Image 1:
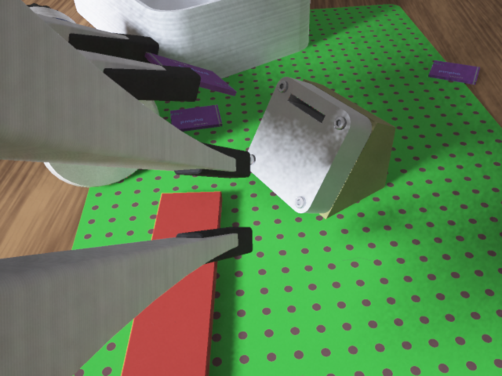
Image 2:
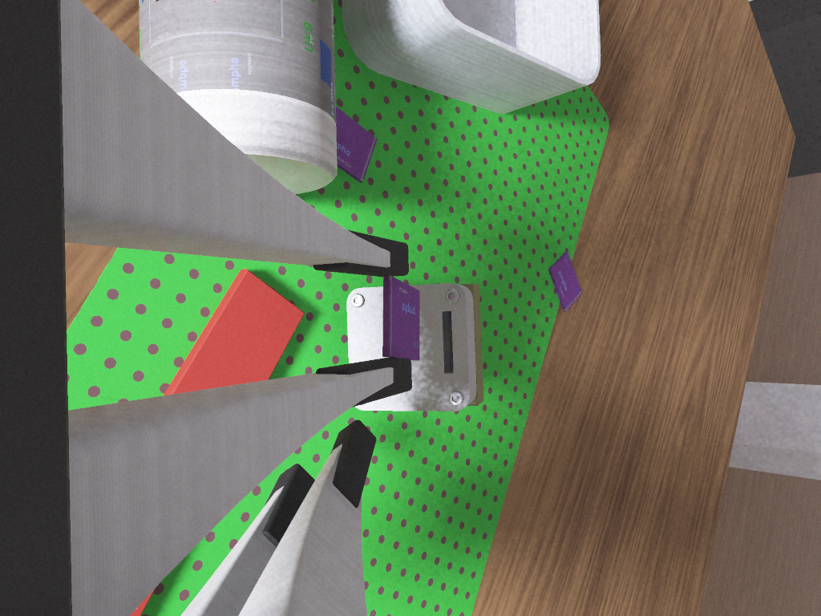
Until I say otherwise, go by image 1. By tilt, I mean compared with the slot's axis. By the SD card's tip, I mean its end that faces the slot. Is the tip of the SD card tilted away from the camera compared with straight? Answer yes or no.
no
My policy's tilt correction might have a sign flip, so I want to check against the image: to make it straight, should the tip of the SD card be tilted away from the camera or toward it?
The tip should be tilted away from the camera.
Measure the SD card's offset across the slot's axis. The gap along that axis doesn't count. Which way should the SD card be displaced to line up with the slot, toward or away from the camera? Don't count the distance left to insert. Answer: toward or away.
toward
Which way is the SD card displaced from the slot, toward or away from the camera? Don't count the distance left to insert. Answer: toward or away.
away
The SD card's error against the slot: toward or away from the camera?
Away
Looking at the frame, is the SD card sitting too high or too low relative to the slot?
Too high
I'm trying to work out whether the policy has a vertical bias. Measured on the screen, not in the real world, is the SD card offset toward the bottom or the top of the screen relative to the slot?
Top
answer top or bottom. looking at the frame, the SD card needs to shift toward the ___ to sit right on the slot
bottom
